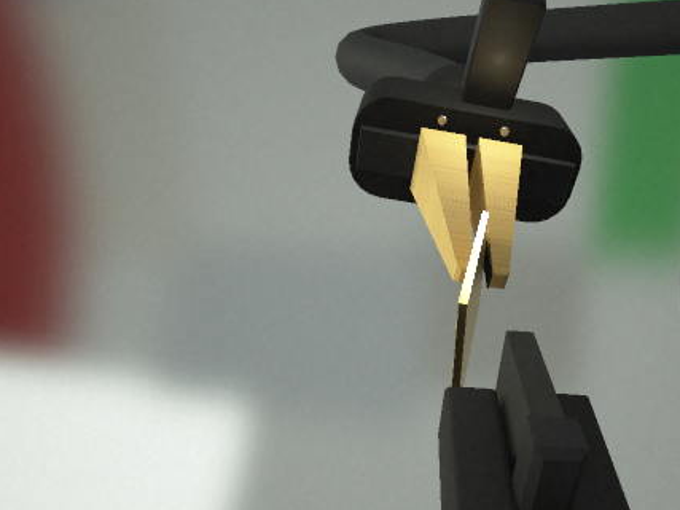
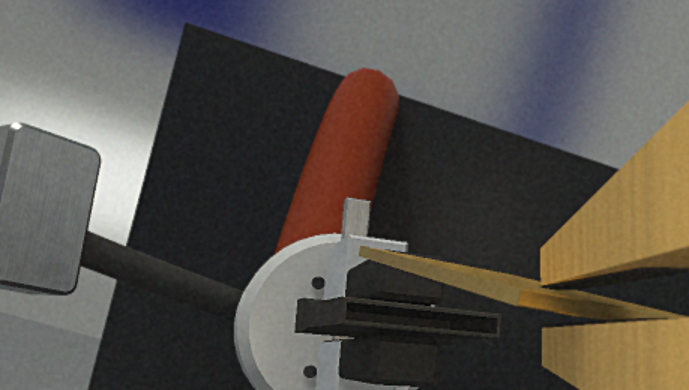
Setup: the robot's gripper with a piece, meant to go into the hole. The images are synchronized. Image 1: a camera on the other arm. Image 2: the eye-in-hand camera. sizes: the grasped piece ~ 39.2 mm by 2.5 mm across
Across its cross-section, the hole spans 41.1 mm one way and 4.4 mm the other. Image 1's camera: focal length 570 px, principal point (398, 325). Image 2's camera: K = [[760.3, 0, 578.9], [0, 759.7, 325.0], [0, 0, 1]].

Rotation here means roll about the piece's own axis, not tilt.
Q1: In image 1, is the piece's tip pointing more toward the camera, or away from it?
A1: Toward
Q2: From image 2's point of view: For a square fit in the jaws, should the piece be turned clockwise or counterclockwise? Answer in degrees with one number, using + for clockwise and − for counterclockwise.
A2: -8
